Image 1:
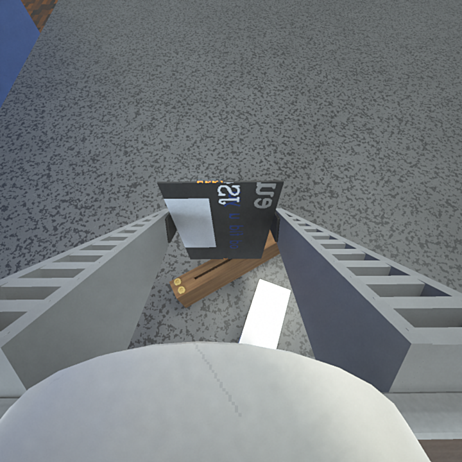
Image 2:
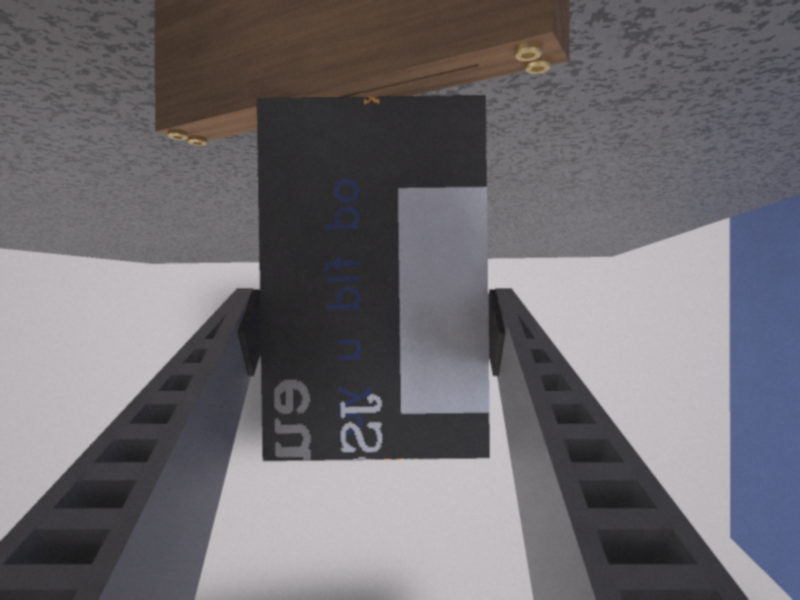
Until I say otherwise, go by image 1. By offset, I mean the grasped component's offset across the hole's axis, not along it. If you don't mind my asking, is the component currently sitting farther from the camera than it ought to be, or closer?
farther
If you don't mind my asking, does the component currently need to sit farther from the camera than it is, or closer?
closer
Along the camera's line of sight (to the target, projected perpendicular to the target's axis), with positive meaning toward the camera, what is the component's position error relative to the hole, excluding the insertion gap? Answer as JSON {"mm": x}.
{"mm": -1.4}
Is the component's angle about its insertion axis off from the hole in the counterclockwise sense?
No.
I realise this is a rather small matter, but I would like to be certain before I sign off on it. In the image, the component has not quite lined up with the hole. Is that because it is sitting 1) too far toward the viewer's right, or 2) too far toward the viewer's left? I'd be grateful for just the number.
2
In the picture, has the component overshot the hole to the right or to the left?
It has overshot to the left.
